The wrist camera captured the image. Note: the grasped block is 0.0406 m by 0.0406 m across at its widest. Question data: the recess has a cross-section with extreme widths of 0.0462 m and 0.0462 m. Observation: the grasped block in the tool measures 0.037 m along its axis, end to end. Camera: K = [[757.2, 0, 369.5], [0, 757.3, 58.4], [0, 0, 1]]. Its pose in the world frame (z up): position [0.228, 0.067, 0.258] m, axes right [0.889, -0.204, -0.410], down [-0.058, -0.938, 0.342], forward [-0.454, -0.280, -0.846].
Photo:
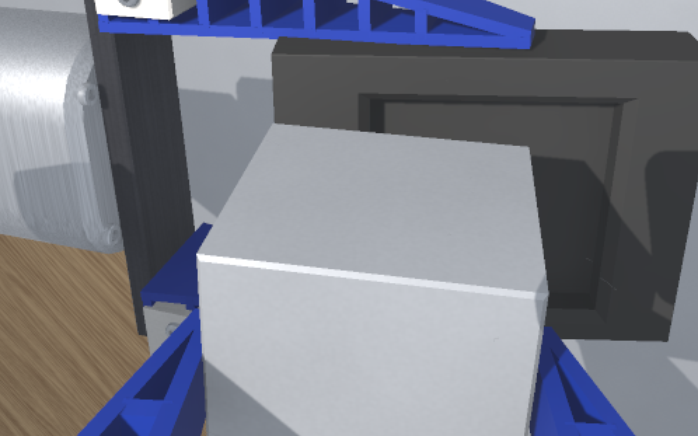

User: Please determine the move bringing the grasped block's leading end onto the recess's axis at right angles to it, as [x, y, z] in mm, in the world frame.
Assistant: [15.4, -9.3, -6.9]
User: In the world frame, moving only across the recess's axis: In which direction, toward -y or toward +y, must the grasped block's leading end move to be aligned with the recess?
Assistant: -y
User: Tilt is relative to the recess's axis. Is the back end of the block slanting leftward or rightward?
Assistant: It slants leftward.
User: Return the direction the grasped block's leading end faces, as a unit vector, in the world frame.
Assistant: [-0.28, 0.04, -0.96]
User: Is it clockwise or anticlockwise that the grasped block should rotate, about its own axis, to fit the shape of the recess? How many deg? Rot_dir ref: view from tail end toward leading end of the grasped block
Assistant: Anticlockwise, 2°
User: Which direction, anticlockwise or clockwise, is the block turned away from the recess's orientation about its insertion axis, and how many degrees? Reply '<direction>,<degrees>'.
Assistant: clockwise,2
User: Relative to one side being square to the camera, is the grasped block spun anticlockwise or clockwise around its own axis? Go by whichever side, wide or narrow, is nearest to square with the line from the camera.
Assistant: Anticlockwise
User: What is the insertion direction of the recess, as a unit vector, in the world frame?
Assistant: [-0.37, 0.08, -0.93]
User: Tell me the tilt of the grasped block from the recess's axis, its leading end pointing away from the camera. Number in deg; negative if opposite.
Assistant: 1
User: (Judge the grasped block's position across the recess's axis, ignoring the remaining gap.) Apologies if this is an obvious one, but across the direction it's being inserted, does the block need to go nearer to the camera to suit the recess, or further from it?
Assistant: further
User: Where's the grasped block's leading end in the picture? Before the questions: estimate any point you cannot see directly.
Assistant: (392, 241)
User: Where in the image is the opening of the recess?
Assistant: (489, 215)
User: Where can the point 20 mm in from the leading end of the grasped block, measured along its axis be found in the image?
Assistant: (378, 322)
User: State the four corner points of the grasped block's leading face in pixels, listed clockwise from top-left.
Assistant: (276, 125), (524, 148), (500, 349), (278, 322)
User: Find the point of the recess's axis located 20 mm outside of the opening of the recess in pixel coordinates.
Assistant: (502, 282)
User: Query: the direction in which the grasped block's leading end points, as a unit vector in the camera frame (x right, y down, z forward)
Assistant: [0.13, -0.35, 0.93]
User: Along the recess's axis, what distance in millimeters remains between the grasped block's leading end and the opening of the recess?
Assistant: 17.2 mm
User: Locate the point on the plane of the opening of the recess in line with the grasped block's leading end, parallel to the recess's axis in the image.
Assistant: (393, 188)
